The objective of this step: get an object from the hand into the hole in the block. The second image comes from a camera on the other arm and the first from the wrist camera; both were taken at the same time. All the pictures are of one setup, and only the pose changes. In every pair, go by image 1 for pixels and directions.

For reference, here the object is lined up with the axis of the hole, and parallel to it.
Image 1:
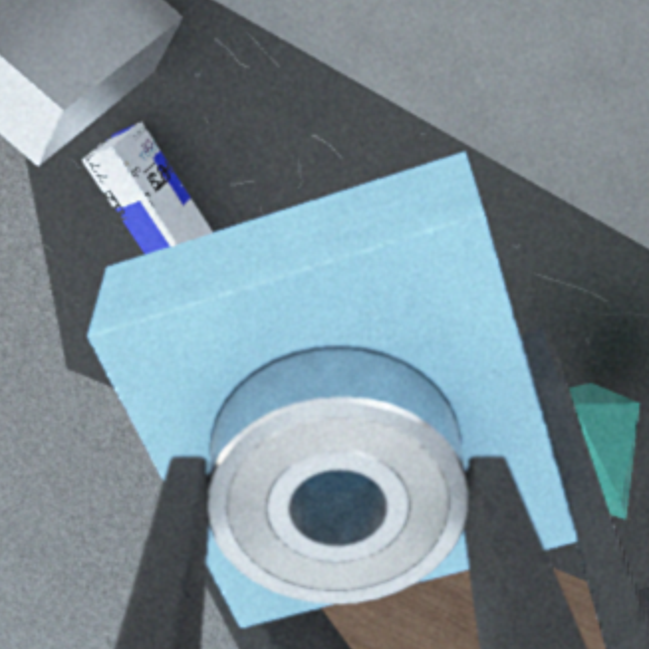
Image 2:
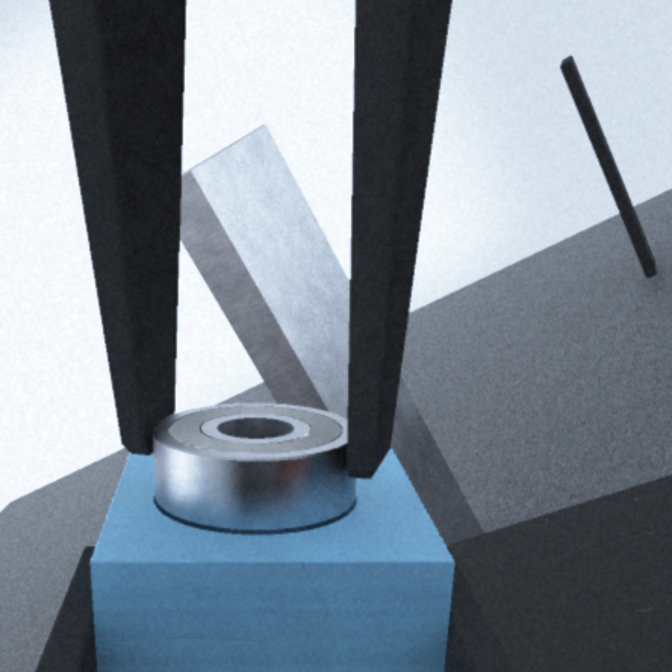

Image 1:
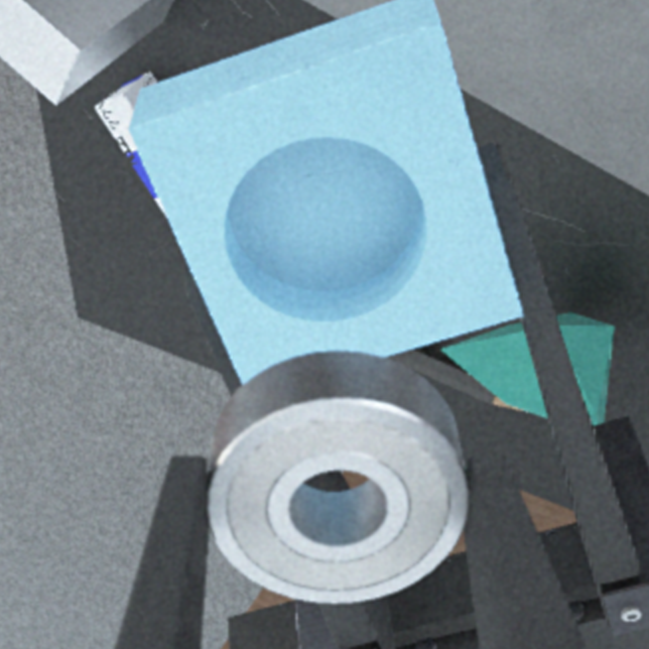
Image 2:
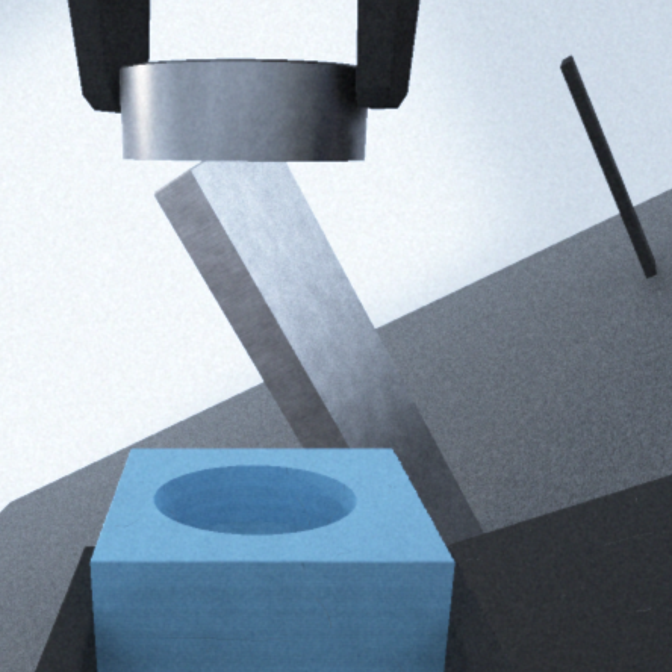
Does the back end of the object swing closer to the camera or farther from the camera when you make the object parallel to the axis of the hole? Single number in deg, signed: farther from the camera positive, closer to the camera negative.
-1
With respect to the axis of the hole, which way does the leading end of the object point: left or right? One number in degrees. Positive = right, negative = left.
-1
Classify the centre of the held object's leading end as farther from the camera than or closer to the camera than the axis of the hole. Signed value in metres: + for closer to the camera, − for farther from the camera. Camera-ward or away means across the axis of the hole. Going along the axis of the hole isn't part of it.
-0.0064
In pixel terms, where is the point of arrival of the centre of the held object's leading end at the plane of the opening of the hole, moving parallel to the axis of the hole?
(326, 272)

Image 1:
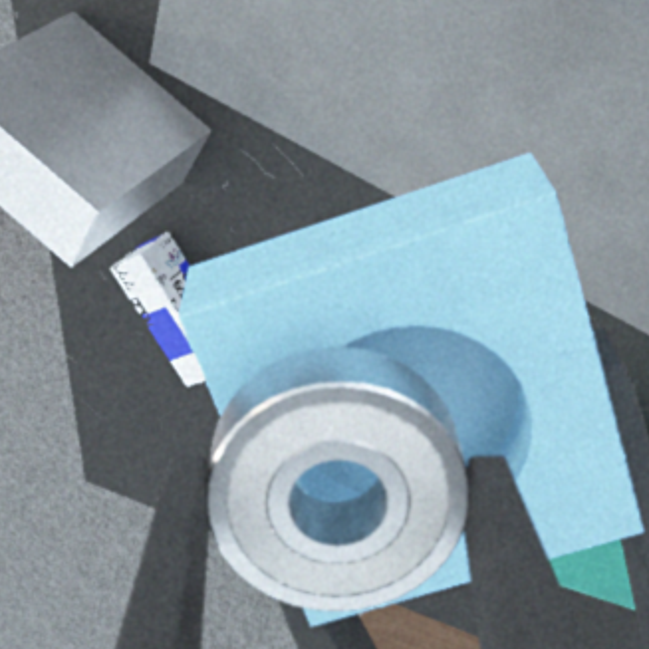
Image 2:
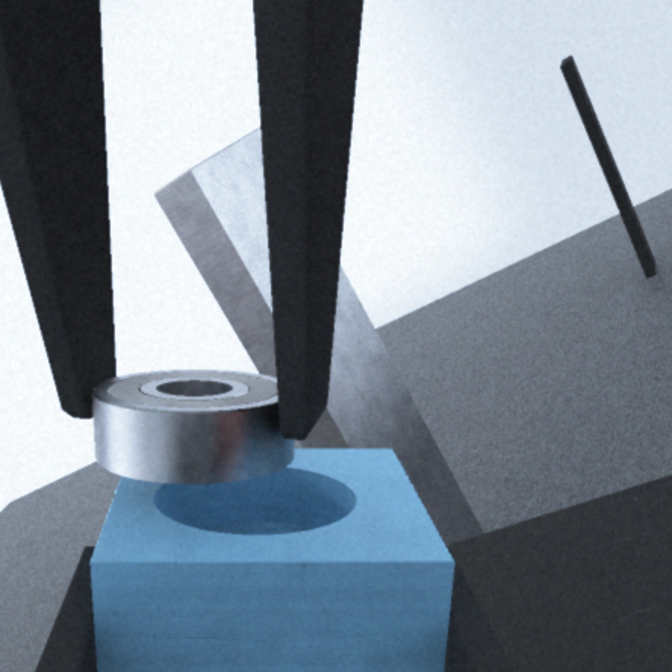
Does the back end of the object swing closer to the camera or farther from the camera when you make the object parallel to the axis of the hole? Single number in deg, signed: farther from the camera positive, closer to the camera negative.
+1
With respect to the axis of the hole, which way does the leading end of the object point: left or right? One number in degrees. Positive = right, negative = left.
0
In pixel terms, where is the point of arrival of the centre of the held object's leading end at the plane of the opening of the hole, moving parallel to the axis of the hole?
(334, 438)

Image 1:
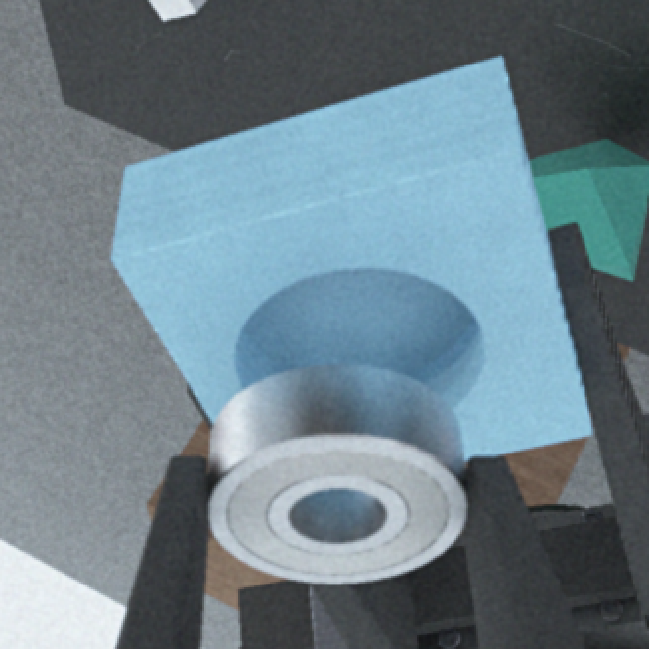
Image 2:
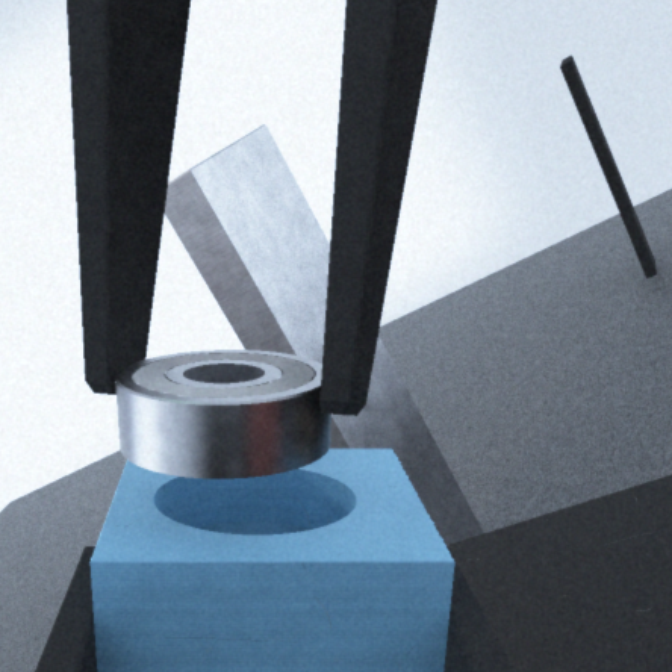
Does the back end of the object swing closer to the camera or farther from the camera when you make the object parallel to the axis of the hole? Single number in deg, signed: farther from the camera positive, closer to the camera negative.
-2
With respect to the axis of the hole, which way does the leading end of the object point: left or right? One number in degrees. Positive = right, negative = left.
0
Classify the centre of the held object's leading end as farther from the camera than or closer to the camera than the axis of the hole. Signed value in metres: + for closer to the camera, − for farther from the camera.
-0.0046
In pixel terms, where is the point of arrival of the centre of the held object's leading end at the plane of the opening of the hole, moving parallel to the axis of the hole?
(334, 387)

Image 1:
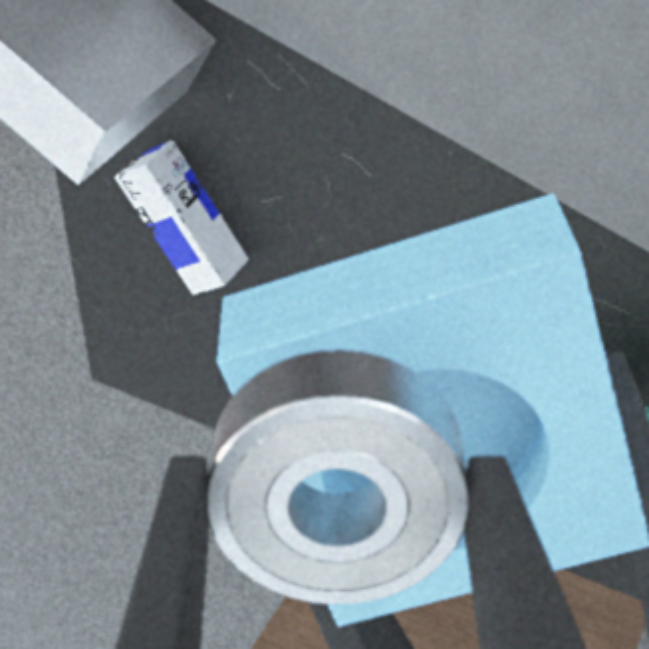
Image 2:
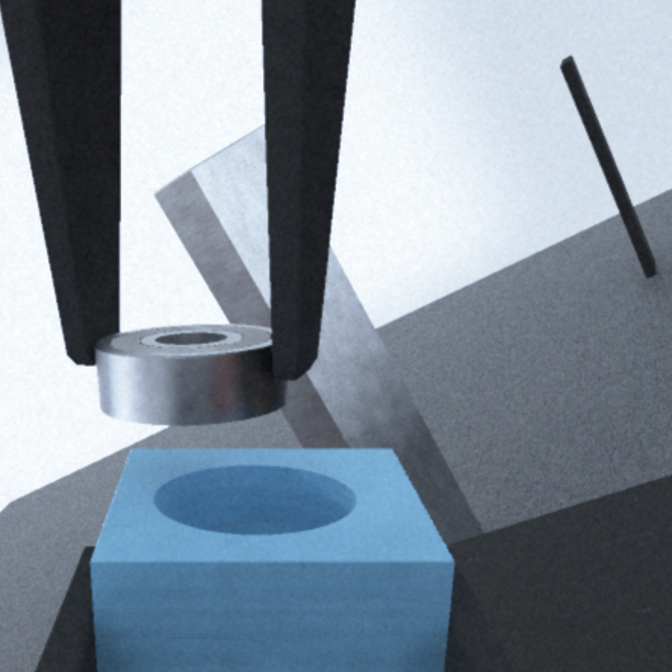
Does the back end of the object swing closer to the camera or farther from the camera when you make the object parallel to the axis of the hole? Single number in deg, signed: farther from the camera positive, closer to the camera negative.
0
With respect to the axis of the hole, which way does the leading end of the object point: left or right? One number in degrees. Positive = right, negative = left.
+2
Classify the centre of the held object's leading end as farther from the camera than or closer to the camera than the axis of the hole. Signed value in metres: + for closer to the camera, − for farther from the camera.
+0.0116
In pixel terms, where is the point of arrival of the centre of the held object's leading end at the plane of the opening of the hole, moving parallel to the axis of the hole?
(334, 404)
